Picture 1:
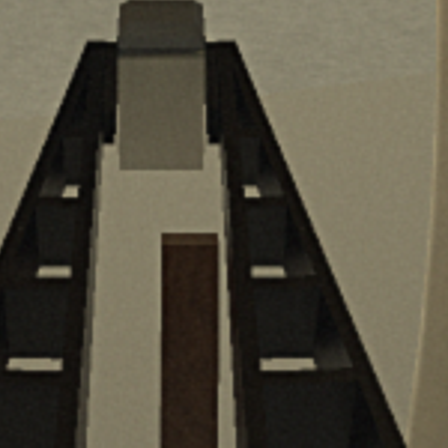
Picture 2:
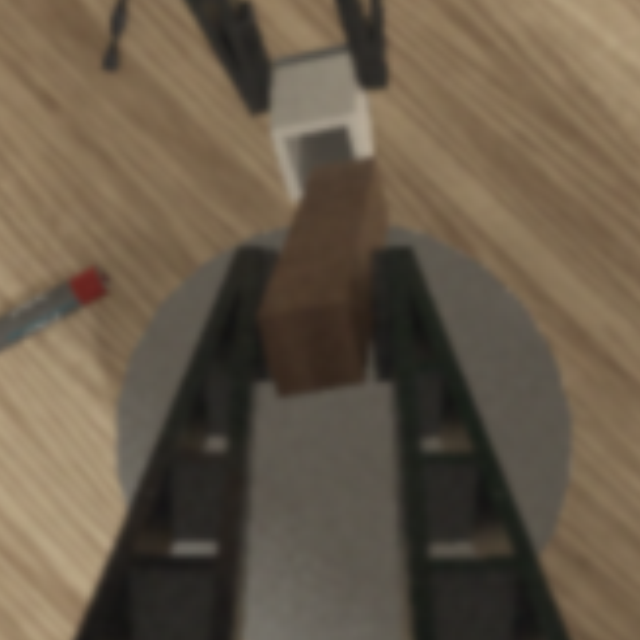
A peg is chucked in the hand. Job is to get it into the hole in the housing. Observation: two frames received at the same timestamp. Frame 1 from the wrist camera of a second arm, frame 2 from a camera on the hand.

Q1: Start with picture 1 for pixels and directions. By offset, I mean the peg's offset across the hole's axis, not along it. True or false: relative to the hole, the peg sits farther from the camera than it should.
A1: False
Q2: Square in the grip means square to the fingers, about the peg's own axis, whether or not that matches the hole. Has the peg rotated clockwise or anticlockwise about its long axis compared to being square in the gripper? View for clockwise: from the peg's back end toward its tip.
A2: anticlockwise
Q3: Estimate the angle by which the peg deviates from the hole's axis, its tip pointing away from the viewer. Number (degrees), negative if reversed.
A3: 19.6
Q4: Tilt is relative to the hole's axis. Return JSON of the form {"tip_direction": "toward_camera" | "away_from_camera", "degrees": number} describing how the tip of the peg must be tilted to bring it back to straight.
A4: {"tip_direction": "toward_camera", "degrees": 19.6}
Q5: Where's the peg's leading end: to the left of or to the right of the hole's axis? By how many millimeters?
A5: right, 4.5 mm
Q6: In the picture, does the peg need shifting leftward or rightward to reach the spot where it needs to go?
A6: It needs shifting leftward.
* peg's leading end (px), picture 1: x=189, y=239
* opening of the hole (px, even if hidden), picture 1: x=161, y=151
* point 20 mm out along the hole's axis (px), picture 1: x=161, y=257
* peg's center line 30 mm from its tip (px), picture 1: x=188, y=413
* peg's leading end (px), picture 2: x=350, y=191
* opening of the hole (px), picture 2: x=322, y=157
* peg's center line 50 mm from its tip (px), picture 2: x=324, y=300
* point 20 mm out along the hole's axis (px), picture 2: x=323, y=233
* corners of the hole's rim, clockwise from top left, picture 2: x=283, y=137, x=347, y=124, x=361, y=177, x=298, y=190
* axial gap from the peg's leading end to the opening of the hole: 14.8 mm
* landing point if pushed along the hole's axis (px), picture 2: x=348, y=137
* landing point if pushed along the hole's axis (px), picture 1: x=190, y=158
